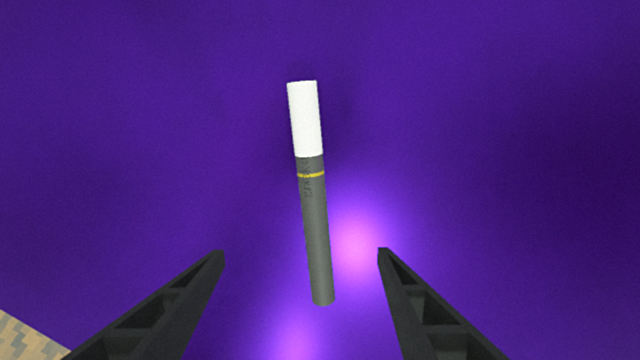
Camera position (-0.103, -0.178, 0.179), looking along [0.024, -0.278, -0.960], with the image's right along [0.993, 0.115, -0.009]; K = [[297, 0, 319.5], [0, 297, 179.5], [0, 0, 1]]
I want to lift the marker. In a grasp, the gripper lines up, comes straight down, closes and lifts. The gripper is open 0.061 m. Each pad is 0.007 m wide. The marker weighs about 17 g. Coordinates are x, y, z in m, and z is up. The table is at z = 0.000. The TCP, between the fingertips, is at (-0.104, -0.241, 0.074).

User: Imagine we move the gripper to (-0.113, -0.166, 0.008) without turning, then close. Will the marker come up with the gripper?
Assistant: No.
